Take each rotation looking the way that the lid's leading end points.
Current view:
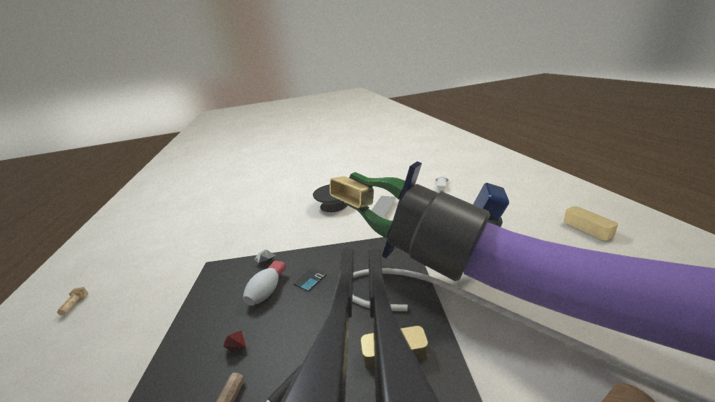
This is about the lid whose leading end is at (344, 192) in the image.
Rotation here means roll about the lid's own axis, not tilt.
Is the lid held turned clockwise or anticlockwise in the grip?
Clockwise

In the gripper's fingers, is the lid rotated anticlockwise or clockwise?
Clockwise
